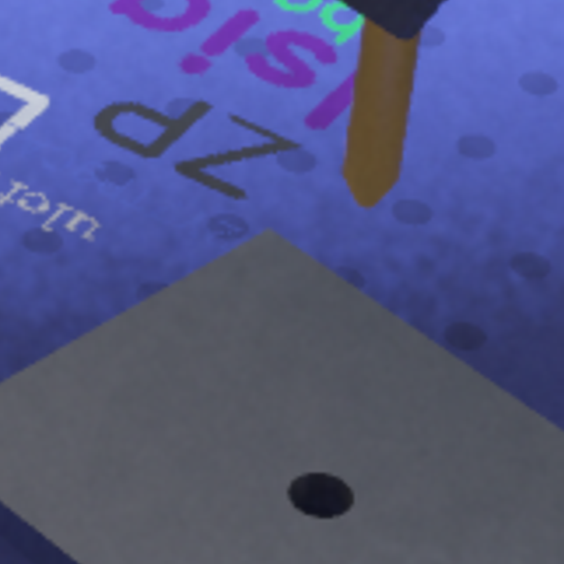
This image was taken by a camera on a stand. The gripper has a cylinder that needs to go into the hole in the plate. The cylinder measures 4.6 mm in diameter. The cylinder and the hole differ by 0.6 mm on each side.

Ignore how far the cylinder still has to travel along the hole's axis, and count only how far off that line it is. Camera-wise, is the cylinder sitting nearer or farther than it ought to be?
farther
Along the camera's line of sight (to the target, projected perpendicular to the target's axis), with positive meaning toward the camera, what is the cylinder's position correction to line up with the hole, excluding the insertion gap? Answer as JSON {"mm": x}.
{"mm": 2.4}
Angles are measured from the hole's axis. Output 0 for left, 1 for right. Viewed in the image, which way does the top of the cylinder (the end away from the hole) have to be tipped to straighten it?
1
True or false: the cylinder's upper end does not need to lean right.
false
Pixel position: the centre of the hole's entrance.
(320, 495)
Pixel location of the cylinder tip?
(366, 201)
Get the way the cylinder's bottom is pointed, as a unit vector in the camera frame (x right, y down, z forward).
[0.03, 0.71, 0.71]
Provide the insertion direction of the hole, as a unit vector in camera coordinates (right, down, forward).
[0.00, 0.67, 0.74]
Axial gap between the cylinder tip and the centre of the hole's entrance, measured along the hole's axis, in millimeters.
30.4 mm
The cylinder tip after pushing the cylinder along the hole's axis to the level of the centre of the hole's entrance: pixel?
(310, 474)
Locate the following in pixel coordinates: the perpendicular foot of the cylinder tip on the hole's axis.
(377, 222)
